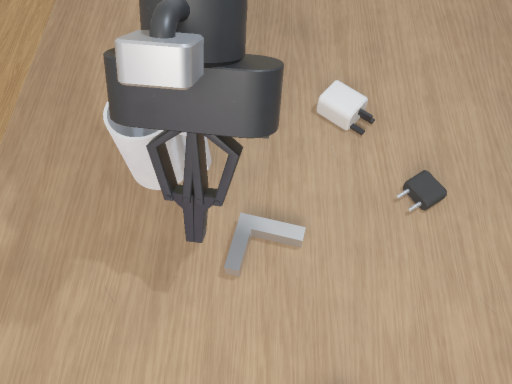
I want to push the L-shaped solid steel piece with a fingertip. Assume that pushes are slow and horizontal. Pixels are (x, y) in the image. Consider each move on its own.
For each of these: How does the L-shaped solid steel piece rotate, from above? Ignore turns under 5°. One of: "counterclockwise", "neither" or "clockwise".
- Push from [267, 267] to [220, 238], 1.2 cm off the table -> clockwise
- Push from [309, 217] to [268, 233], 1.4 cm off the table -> clockwise
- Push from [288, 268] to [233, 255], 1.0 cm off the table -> clockwise
